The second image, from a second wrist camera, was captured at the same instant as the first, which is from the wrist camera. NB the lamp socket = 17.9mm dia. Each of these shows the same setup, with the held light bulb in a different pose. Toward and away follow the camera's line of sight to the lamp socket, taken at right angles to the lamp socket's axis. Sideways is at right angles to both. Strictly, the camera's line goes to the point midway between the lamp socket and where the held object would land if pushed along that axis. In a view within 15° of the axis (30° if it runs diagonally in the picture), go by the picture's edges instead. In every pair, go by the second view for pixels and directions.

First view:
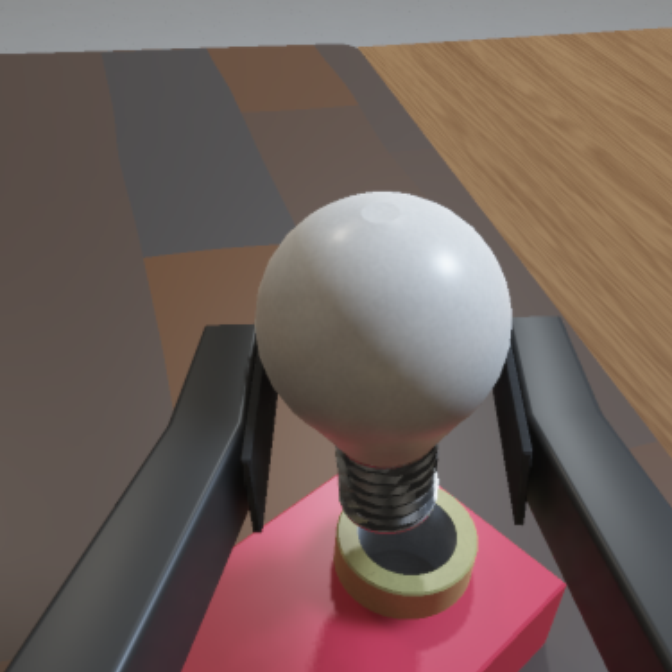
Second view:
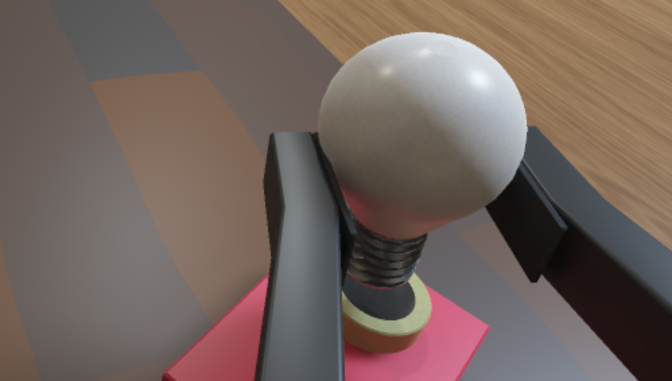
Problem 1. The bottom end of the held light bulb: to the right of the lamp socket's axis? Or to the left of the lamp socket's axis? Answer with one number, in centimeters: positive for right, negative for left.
-0.31

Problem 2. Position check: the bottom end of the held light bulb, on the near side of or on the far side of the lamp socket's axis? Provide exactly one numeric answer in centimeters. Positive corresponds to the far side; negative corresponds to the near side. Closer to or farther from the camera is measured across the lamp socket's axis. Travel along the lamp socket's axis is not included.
-0.36

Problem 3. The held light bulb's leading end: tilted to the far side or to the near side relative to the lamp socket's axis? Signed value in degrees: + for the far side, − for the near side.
4

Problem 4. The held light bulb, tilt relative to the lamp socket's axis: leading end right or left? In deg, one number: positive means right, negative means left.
5
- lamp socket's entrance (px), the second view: (377, 288)

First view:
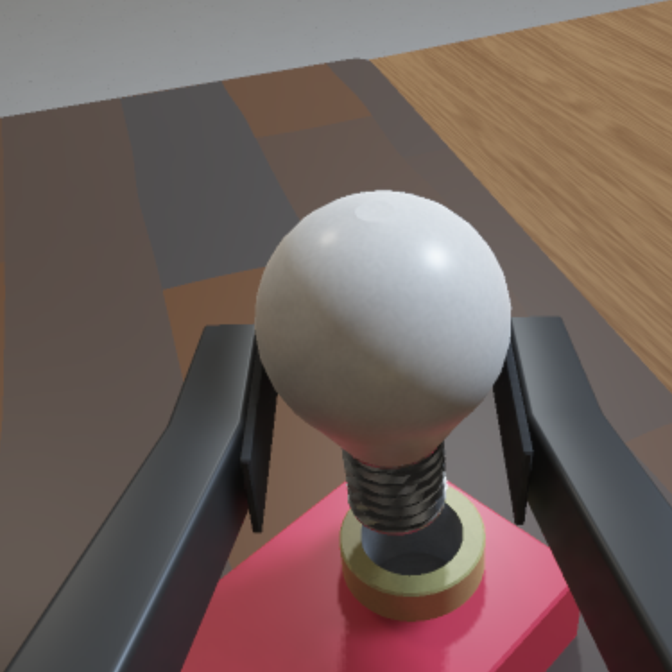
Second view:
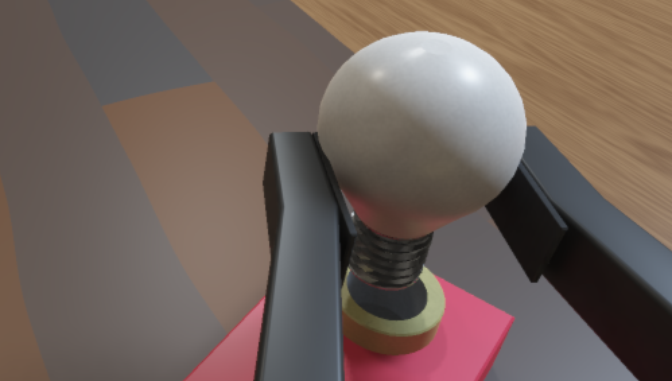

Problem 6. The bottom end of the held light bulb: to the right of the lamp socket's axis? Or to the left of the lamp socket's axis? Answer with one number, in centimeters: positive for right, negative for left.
-0.23

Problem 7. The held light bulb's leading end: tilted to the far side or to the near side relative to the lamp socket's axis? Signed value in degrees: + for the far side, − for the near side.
1

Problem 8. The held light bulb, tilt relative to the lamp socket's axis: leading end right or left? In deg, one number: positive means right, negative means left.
0
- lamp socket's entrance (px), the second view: (386, 288)
